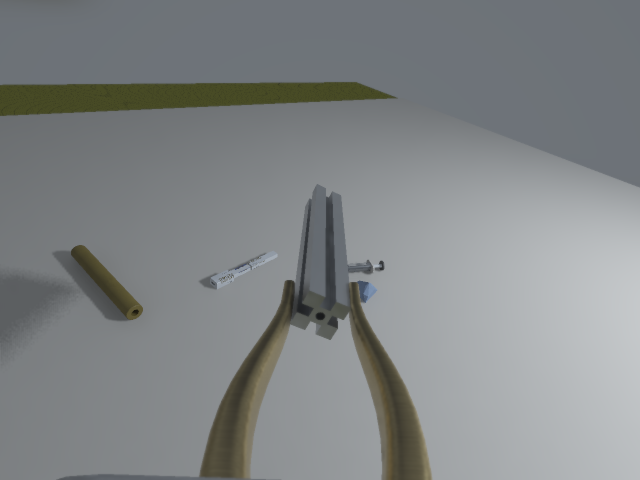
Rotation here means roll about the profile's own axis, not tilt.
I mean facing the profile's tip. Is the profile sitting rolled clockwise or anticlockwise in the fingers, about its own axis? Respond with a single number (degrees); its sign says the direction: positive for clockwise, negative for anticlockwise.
-25
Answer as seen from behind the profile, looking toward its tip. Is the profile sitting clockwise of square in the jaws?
yes
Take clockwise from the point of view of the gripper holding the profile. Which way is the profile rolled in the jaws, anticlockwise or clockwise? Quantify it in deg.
25 deg clockwise
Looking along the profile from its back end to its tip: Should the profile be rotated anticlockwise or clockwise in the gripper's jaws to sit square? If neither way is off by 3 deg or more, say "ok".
anticlockwise
